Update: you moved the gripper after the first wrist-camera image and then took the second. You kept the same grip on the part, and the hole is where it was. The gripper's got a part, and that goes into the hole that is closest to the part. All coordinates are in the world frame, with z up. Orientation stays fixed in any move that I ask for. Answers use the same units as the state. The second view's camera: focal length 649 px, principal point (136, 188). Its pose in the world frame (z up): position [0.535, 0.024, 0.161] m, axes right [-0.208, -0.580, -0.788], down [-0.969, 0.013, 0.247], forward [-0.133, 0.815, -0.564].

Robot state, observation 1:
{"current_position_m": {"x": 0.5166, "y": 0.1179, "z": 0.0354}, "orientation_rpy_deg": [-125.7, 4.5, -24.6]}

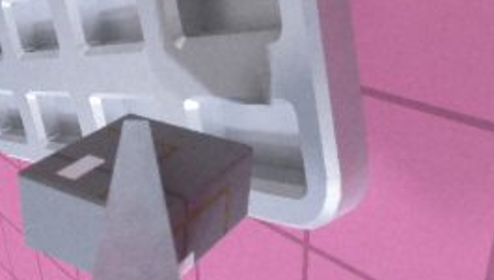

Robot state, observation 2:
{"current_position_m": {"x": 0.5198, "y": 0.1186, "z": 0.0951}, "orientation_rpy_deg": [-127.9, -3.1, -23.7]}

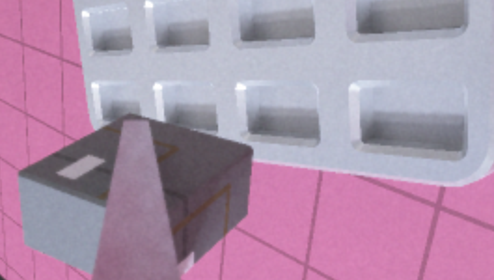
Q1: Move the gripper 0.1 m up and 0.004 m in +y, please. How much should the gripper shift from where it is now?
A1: {"x": 0.0000, "y": 0.0040, "z": 0.1000}
